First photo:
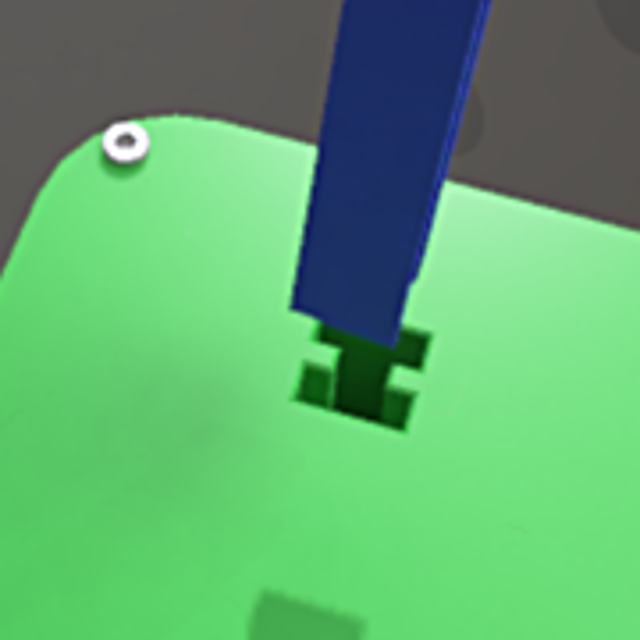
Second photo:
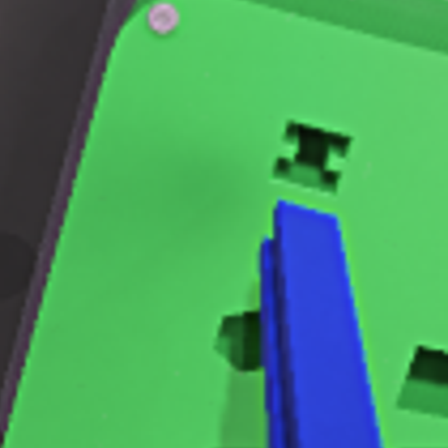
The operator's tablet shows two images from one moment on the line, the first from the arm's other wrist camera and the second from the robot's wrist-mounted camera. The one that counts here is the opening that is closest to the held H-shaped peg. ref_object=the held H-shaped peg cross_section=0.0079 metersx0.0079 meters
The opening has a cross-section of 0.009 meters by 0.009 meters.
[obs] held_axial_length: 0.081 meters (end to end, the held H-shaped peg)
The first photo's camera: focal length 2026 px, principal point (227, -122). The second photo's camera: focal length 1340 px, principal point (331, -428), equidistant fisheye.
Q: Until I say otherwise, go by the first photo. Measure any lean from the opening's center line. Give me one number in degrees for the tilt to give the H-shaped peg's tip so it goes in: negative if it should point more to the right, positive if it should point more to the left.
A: -3°
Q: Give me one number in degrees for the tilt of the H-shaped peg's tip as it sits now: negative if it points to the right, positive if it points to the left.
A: +3°
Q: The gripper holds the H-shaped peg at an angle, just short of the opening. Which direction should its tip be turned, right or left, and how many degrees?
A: Right, 3 degrees
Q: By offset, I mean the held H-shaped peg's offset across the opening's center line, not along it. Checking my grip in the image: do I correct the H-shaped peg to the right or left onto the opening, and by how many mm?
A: Right, 1.3 mm
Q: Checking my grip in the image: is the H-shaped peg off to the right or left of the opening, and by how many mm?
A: Left, 1.3 mm
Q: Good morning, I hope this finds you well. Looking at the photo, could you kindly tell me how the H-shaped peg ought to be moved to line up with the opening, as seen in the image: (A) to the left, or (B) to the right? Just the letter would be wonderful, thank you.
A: B
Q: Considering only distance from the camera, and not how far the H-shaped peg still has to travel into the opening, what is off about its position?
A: It is too close to the camera
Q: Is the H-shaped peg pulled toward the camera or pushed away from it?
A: pulled
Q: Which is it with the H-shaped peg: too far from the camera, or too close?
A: Too close to the camera, 4.2 mm.
